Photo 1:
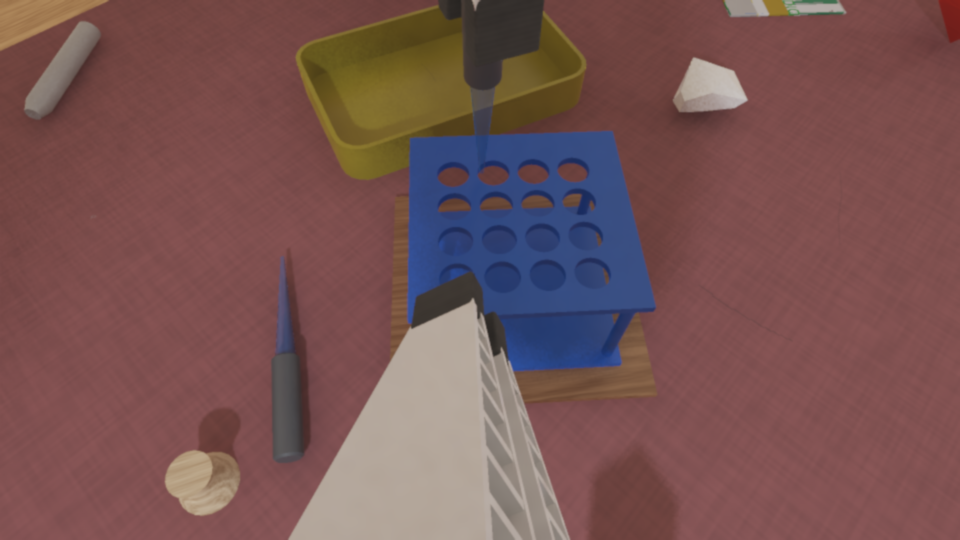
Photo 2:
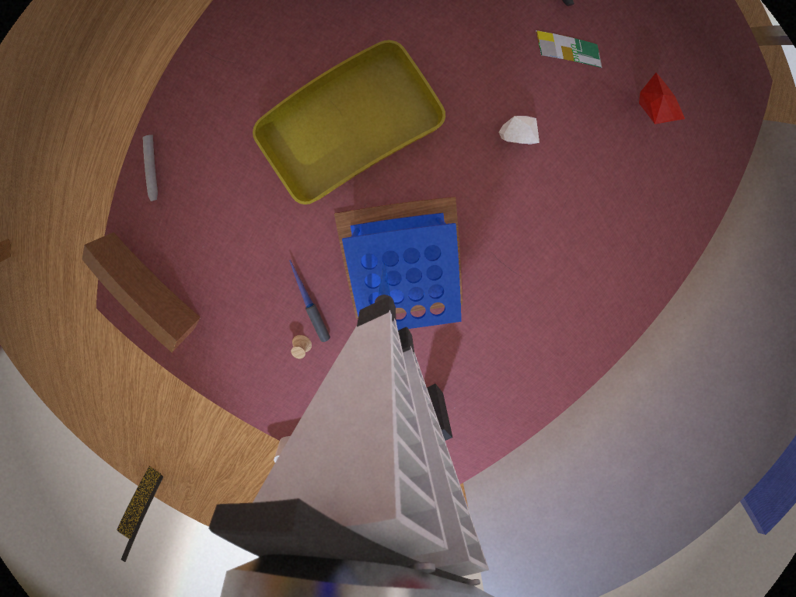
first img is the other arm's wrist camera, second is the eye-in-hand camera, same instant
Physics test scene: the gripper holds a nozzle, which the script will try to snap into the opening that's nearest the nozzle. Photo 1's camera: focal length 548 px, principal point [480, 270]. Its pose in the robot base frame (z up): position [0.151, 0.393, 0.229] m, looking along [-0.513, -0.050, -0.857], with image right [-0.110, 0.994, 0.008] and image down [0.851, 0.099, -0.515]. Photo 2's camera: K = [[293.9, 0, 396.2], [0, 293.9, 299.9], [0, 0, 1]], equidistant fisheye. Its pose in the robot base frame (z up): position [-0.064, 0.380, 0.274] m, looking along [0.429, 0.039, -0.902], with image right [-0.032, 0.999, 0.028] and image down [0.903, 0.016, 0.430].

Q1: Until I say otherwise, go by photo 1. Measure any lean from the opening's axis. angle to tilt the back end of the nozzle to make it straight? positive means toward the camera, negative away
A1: -7.8°
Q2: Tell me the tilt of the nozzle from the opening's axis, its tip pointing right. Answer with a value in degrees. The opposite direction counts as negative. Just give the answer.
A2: -0.1
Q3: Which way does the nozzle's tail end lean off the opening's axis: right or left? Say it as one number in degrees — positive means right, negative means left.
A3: 0.1
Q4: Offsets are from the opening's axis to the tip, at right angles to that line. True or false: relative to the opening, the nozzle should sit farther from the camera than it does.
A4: True
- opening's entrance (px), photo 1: [493, 172]
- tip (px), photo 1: [481, 171]
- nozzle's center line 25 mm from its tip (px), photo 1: [482, 132]
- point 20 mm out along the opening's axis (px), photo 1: [494, 137]
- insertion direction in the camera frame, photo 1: [-0.01, 0.52, 0.86]
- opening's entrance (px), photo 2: [390, 258]
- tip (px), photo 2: [384, 263]
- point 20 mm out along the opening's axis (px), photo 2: [390, 267]
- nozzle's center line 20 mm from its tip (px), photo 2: [384, 276]
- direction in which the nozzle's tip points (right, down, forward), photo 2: [-0.04, -0.55, 0.84]
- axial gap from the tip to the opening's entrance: 3.5 mm
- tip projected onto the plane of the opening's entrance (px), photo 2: [384, 262]
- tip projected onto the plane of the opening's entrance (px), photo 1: [481, 177]
